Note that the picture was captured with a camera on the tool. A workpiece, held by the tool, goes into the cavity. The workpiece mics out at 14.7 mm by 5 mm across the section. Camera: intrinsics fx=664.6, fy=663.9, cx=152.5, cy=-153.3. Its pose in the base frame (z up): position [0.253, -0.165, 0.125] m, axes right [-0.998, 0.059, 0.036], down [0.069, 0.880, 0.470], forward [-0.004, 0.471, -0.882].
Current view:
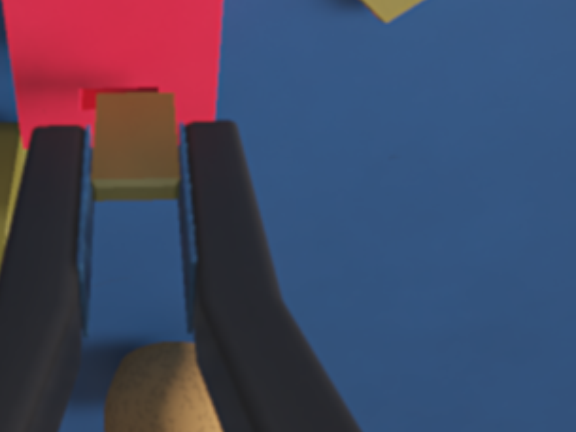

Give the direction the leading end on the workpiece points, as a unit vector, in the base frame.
[-0.01, 0.06, -1.00]
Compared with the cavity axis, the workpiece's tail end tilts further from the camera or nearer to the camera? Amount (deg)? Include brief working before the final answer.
Leading end at [135, 99]
20 mm back along its center line: [135, 191]
If it were straight, that would be at [137, 195]
The difference has a component of 4.5 px nearer to the camera
At about 3.84 px/mm, that's 4.5 / 3.84 = 1.2 mm
Its tail end leans asin(1.2 / 20) = 3° that way, so its leading end points further from the camera
Answer: nearer, 3°
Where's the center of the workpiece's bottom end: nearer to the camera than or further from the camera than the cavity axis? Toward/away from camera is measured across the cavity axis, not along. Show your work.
Leading end at [135, 99], cavity at [119, 98]
Gap along the axis ≈ 4.6 mm
Pushed straight in, it lands at [135, 80]
Its miss has a component of 17.4 px nearer to the camera
Scale that way ≈ 3.54 px/mm
Offset = 17.4 / 3.54 = 4.9 mm
Answer: nearer
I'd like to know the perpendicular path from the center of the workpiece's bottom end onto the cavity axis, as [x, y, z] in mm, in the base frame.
[3.6, 4.6, 0.0]
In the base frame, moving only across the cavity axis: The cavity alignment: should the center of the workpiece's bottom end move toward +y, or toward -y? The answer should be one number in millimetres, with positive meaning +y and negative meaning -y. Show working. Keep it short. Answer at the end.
Move to the right ≈ -3.2 mm, along [-1.00, 0.08, 0.00]
Move further from the camera ≈ 4.9 mm, along [0.08, 1.00, 0.00]
y: -3.2 × 0.08 + 4.9 × 1.0 = 4.6 mm
Answer: 4.6
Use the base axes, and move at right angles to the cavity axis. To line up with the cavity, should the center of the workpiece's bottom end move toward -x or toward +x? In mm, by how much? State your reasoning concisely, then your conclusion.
Move to the right ≈ -3.2 mm, along [-1.00, 0.08, 0.00]
Move further from the camera ≈ 4.9 mm, along [0.08, 1.00, 0.00]
x: -3.2 × -1.0 + 4.9 × 0.08 = 3.6 mm
Answer: +x, 3.6 mm
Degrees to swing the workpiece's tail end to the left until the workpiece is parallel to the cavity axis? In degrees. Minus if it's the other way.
-1
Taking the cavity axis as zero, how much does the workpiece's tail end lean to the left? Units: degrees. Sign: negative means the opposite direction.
1
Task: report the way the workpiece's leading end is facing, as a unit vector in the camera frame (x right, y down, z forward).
[-0.02, -0.42, 0.91]
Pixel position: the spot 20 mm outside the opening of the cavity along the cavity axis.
[118, 189]
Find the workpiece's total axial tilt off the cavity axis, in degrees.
3°
